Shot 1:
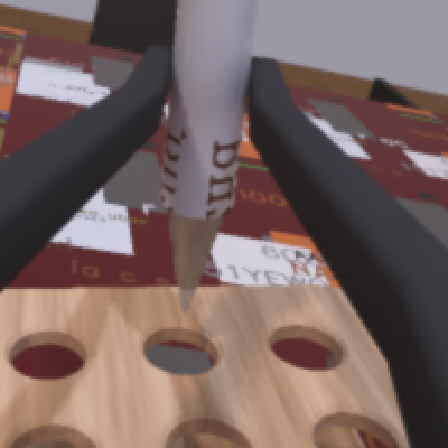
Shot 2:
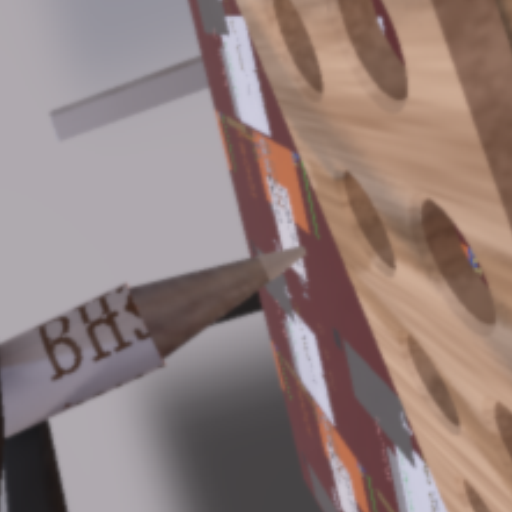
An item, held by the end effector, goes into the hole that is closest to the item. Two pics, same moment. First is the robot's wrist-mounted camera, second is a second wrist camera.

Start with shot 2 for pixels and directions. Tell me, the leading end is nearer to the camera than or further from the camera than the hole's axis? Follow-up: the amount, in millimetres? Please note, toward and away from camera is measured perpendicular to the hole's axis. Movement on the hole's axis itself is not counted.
0.1 mm further
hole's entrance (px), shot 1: (180, 346)
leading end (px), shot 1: (184, 310)
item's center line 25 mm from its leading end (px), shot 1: (195, 215)
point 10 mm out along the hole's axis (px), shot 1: (184, 310)
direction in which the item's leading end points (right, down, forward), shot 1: [-0.08, 0.95, 0.30]
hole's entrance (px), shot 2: (363, 222)
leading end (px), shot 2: (304, 250)
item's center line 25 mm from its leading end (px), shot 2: (164, 315)
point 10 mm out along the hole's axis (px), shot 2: (304, 250)
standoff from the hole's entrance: 10.0 mm
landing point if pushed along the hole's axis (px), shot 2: (363, 222)
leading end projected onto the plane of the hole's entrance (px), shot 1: (180, 346)
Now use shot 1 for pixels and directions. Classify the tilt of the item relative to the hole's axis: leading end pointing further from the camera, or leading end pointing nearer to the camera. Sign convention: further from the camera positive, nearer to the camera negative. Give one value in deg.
0
